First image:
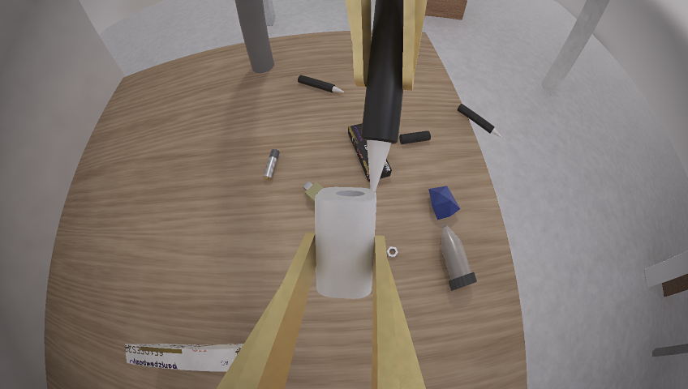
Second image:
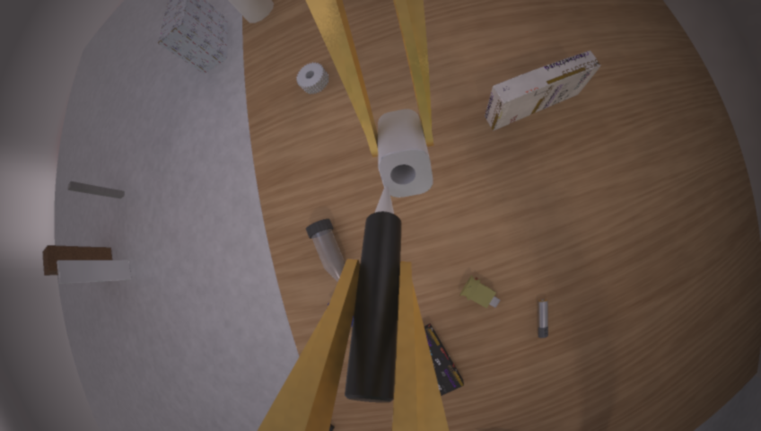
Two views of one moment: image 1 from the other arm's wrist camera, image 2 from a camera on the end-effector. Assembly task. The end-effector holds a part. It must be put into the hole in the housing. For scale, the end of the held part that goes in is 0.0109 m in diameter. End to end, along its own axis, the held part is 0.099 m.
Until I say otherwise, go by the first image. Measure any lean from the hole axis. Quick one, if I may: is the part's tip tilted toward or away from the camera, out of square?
Toward

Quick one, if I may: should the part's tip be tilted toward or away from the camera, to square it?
Away

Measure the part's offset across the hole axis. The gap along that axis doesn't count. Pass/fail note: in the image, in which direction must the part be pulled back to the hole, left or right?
Left

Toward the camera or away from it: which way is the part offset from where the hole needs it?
Away

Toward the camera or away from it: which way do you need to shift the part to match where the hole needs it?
Toward

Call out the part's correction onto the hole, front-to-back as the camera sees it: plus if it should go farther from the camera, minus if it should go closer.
-5.9 mm

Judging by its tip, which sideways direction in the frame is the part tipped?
Left
